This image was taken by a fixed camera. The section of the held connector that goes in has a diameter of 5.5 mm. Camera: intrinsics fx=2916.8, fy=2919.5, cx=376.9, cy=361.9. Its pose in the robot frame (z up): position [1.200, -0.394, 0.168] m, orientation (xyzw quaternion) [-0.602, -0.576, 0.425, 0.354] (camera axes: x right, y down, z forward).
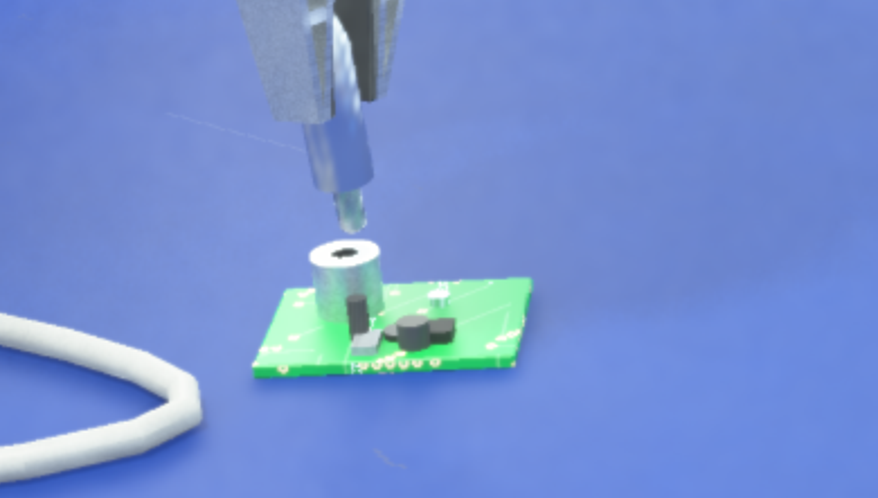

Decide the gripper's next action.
Tilt the held connector's top 4° to the right and 7° further from the camera, pivoting on its tip. Shift the held connector 2 mm to the left and 1 mm nearer to the camera. Then slide it straight in.
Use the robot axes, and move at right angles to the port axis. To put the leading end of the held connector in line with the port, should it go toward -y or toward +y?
-y
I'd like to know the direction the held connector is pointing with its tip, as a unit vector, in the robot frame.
[-0.12, 0.06, -0.99]
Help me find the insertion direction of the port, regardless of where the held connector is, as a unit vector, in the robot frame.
[0.00, 0.00, -1.00]
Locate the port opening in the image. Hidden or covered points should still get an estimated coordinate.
(344, 253)
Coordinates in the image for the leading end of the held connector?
(353, 228)
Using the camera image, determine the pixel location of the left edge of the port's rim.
(329, 255)
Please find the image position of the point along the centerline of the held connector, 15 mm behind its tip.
(340, 160)
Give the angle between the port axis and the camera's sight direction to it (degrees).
69
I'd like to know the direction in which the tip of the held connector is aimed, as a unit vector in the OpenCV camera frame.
[0.17, 0.85, 0.49]
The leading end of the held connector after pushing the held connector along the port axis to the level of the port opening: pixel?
(356, 249)
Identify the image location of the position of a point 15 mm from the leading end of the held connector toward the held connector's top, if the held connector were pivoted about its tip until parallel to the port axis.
(345, 155)
